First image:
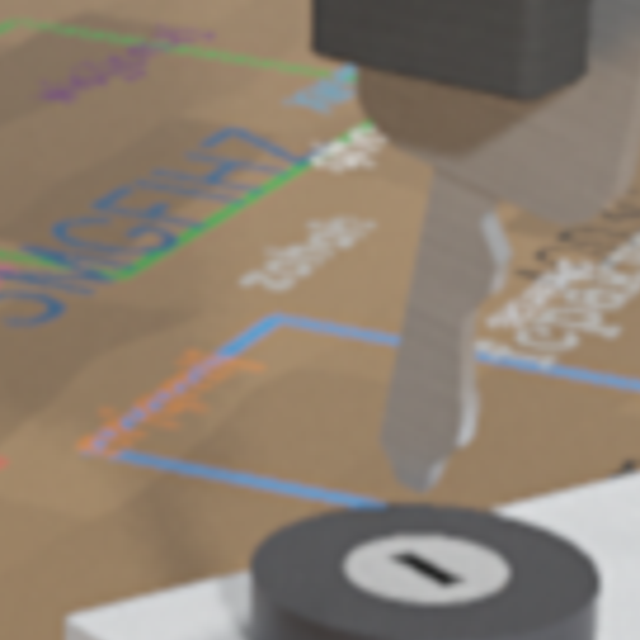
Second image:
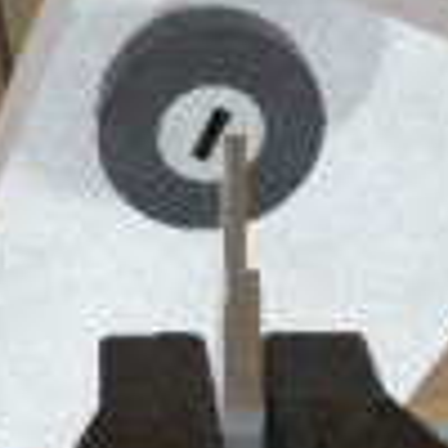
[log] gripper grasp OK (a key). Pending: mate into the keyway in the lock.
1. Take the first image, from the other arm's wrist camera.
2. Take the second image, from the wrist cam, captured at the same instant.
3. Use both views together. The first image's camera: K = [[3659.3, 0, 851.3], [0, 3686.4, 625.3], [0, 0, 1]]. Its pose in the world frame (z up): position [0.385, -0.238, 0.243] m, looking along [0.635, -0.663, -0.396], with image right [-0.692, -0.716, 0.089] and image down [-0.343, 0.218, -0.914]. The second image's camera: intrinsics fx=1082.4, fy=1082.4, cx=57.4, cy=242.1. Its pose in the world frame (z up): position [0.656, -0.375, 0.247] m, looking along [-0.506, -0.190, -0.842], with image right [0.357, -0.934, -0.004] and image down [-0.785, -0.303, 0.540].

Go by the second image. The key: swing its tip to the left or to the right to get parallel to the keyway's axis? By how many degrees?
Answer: Left, 10°
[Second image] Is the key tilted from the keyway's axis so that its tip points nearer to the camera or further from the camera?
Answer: Nearer
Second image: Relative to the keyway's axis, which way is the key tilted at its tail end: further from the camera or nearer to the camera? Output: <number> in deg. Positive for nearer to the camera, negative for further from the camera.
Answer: -10
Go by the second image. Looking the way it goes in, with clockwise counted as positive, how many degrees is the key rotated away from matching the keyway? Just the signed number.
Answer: -22
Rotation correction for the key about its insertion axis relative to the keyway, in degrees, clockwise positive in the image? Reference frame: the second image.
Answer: +22
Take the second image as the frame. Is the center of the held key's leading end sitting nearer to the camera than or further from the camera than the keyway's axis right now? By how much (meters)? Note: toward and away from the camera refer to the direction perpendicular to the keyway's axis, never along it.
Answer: Nearer, 0.002 m
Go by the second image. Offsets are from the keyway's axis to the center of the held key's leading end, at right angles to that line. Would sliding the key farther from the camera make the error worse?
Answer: No
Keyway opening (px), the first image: (426, 569)
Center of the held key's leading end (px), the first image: (417, 483)
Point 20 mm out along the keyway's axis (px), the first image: (437, 339)
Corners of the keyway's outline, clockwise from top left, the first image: (386, 557), (410, 550), (468, 582), (443, 588)
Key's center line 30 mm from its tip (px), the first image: (483, 168)
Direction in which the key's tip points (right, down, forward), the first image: [-0.24, 0.79, 0.56]
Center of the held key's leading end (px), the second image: (233, 141)
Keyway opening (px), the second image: (210, 134)
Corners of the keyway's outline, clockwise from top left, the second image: (215, 105), (233, 112), (206, 162), (188, 156)
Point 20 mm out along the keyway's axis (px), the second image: (231, 216)
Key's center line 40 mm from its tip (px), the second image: (231, 412)
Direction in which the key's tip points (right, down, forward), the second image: [0.12, -0.71, 0.69]
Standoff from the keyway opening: 0.006 m
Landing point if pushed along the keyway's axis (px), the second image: (226, 118)
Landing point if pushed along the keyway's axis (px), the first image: (414, 556)
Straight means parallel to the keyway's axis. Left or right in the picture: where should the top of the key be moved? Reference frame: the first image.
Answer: Left
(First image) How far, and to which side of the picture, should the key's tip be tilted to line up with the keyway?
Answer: 8° to the right
